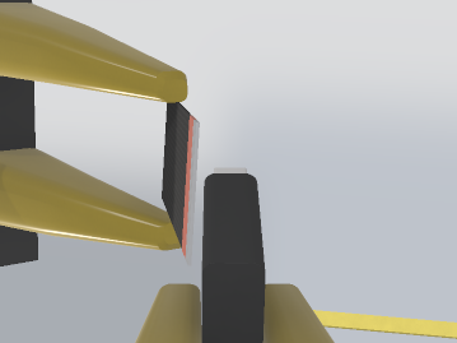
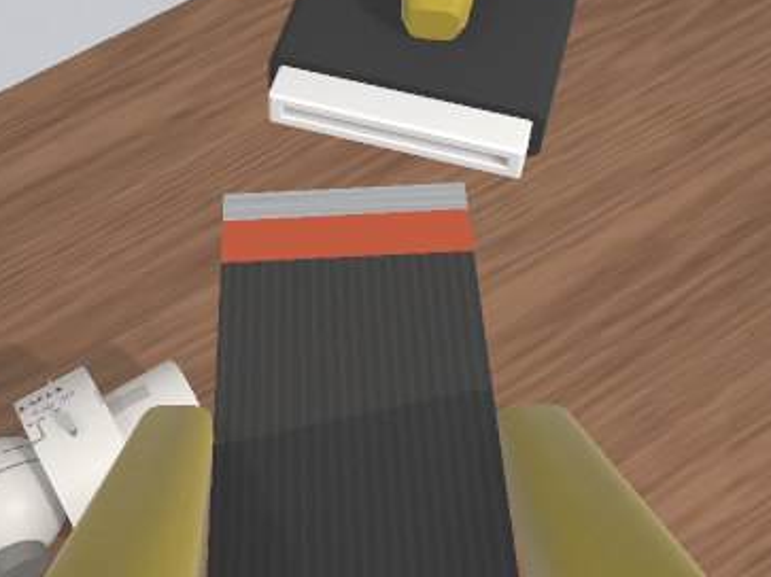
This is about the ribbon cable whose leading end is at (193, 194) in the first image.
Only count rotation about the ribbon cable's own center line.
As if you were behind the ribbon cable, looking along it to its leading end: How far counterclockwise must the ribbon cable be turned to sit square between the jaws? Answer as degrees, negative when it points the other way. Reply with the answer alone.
-3.8
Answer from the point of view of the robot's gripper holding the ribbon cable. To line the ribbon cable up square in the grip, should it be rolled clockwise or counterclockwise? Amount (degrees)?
3.8° clockwise
